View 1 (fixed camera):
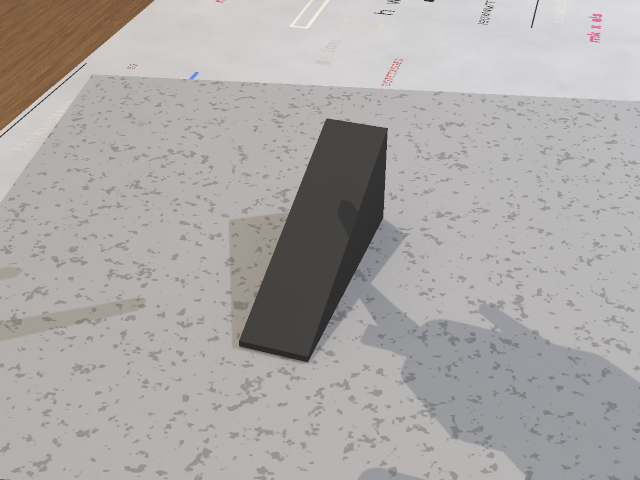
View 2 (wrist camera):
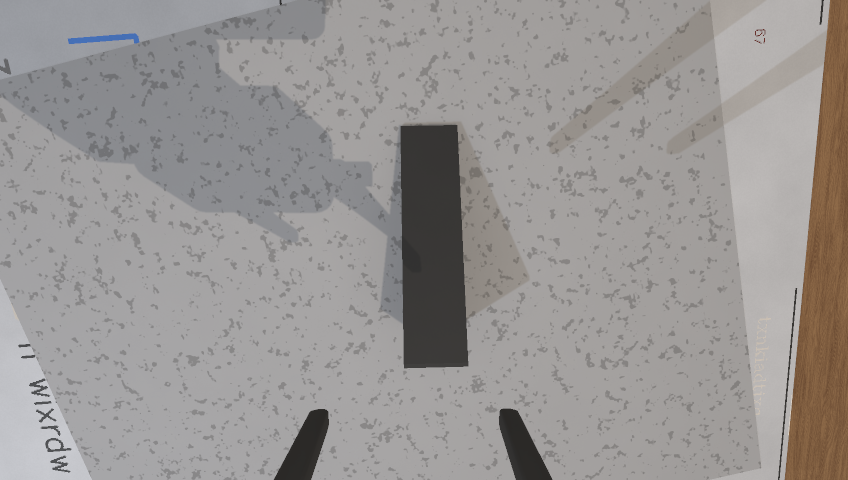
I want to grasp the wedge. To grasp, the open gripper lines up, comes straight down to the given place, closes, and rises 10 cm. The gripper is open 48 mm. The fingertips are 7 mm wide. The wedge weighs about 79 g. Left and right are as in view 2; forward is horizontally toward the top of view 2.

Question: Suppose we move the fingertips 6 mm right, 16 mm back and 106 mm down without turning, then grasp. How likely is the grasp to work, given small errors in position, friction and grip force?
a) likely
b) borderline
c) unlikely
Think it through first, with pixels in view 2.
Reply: Open fingertips: (382, 325) and (472, 325)
Their height above the table: 16 mm
Way in: clear.
The fingers overlap it by 34 mm from their tips.
Width at the pads: 29 mm
Once gripped, the pads press on it head-on.
Weight: about 79 g
Center of mass: (432, 267), 33 mm horizontally from the middle of where it's gripped
The pads can hold that.
Answer: a
